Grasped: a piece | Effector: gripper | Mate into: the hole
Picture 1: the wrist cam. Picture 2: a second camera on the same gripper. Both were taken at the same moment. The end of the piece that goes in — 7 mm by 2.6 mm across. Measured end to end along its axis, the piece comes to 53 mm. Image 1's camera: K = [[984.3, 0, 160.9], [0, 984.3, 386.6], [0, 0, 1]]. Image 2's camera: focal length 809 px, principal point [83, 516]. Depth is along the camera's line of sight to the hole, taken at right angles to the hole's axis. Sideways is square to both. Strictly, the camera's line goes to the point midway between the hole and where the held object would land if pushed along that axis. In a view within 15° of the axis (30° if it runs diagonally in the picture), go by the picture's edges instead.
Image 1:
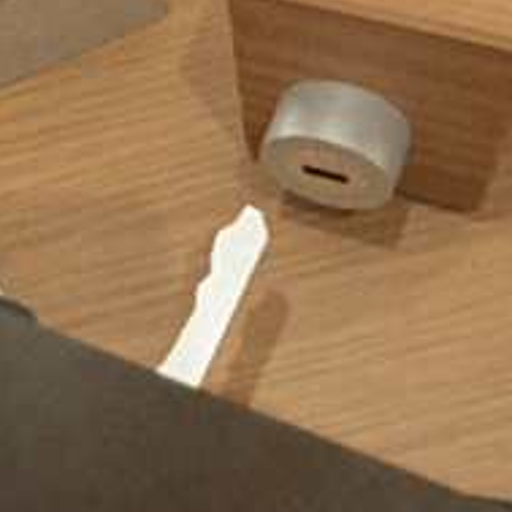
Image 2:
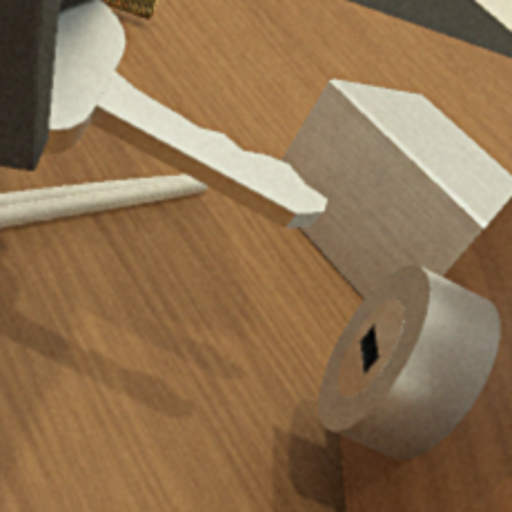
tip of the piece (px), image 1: [252, 211]
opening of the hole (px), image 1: [325, 174]
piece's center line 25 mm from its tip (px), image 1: [181, 361]
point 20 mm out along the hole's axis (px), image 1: [284, 288]
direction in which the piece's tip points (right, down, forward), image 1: [0.42, -0.89, 0.17]
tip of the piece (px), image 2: [319, 213]
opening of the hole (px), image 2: [369, 349]
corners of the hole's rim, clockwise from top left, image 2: [374, 323], [379, 358], [364, 376], [359, 341]
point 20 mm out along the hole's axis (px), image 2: [227, 282]
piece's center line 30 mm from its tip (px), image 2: [93, 90]
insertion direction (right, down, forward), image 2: [0.91, 0.36, 0.18]
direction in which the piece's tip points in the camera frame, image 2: [0.90, 0.42, 0.12]
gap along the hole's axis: 13.2 mm
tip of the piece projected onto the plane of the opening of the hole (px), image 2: [413, 259]
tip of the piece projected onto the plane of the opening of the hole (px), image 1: [281, 133]

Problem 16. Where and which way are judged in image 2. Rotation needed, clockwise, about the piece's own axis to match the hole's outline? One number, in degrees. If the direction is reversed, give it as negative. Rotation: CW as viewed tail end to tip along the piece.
-17

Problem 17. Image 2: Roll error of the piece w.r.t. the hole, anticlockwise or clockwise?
clockwise

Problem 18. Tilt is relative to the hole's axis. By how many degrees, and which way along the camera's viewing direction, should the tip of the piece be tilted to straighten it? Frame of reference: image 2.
4° away from the camera

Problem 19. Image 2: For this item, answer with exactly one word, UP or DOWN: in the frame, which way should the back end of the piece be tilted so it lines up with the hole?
DOWN

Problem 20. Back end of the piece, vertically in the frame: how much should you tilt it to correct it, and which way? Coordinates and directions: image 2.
2°, down
